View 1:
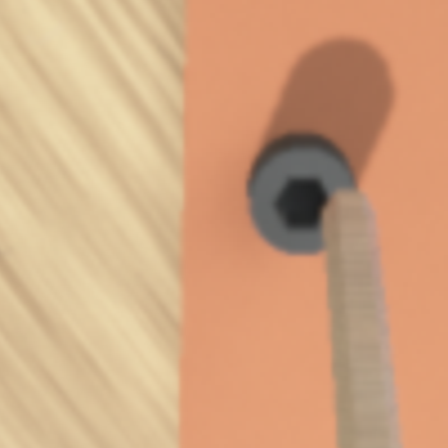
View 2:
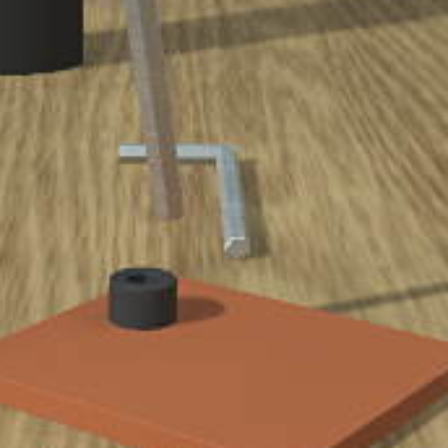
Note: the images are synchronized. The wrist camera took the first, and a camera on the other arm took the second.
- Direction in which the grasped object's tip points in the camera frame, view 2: [0.17, 0.74, 0.65]
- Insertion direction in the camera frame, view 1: [0.00, -0.48, 0.88]
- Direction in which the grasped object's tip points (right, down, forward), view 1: [0.02, -0.69, 0.72]
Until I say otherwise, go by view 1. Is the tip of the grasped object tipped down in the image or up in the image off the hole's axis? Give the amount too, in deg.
Up, 15.3 degrees
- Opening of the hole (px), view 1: (303, 202)
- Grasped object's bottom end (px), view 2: (170, 214)
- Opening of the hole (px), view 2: (143, 277)
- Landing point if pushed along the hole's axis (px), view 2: (168, 279)
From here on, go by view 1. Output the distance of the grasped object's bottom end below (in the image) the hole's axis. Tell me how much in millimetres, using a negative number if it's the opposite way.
-2.0
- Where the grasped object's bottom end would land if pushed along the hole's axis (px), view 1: (340, 184)
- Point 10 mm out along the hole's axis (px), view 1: (308, 224)
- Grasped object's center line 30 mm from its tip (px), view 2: (147, 51)
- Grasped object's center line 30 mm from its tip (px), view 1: (363, 373)
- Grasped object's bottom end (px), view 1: (348, 210)
